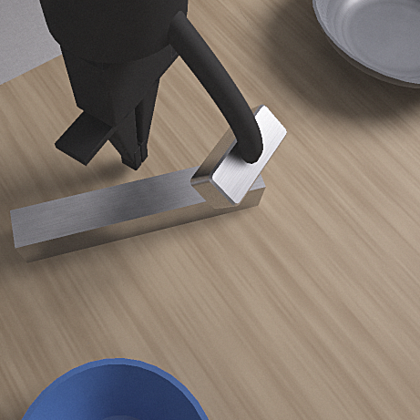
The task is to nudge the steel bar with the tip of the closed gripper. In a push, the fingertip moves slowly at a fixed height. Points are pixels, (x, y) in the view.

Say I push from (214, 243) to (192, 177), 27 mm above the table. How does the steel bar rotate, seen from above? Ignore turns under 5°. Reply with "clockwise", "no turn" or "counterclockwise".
counterclockwise
